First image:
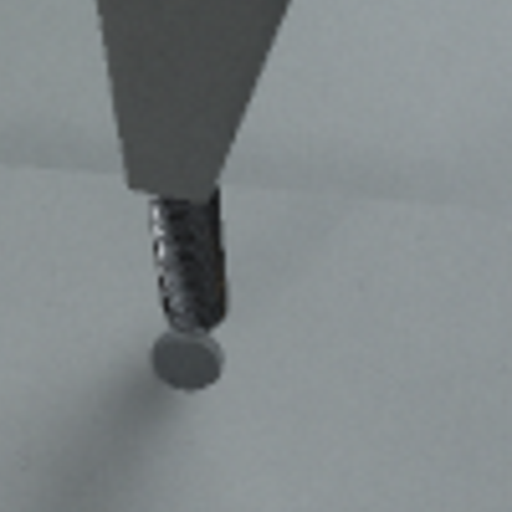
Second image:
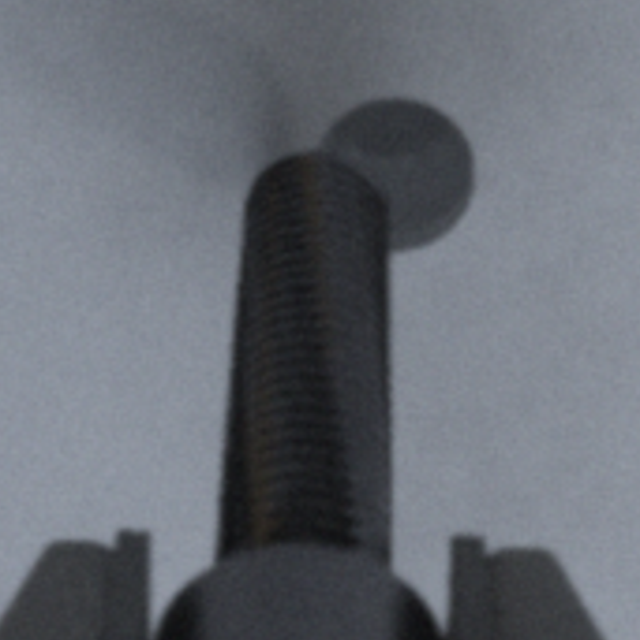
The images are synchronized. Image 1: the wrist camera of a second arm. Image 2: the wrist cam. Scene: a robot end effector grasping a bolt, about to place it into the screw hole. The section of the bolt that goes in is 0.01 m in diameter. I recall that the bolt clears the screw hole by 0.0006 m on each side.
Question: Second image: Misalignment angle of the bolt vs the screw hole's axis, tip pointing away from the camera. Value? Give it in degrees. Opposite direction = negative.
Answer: -11.8
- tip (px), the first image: [195, 309]
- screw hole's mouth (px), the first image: [187, 358]
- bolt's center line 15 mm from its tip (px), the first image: [189, 251]
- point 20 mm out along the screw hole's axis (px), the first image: [206, 289]
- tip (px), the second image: [316, 210]
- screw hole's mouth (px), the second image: [394, 176]
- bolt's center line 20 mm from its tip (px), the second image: [310, 379]
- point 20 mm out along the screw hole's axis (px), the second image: [401, 278]
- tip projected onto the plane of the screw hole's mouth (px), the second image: [316, 181]
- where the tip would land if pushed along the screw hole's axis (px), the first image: [190, 329]
